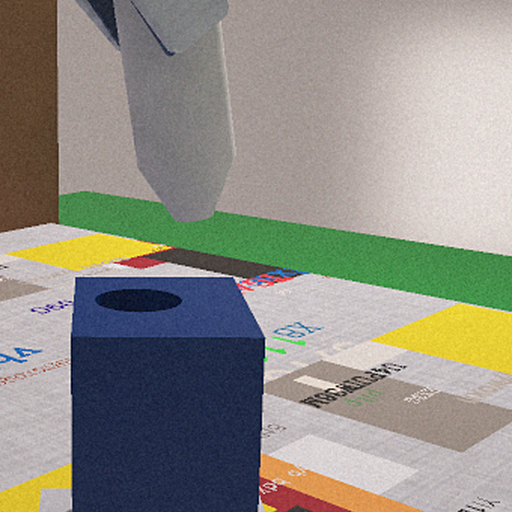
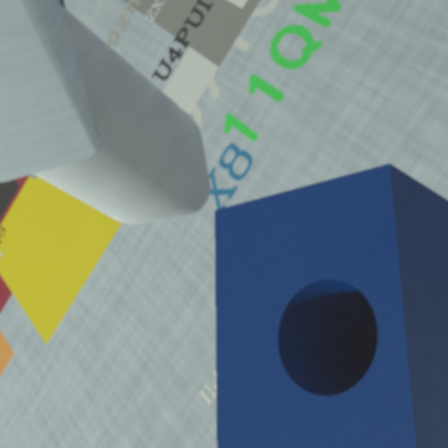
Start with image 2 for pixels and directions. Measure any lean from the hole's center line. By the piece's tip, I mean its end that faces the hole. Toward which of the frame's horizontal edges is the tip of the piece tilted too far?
Toward the bottom edge
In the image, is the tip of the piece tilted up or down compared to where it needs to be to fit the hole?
down
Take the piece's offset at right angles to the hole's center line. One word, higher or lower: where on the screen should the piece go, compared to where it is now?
lower
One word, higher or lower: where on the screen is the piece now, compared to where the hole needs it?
higher
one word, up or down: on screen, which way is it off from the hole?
up
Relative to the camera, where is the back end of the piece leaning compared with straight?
Toward the camera
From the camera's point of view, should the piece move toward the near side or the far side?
Toward the near side.
